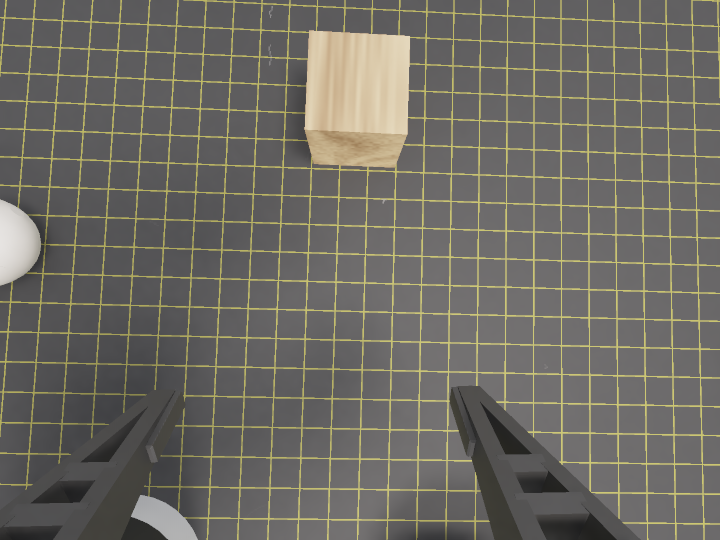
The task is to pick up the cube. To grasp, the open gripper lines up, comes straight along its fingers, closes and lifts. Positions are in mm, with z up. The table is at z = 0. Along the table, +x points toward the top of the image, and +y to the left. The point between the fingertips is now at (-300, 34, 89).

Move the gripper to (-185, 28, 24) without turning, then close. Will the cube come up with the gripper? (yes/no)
yes

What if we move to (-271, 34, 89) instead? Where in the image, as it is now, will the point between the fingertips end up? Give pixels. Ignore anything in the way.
(319, 264)

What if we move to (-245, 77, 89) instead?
(130, 150)

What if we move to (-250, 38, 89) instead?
(305, 175)

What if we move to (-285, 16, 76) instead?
(392, 323)
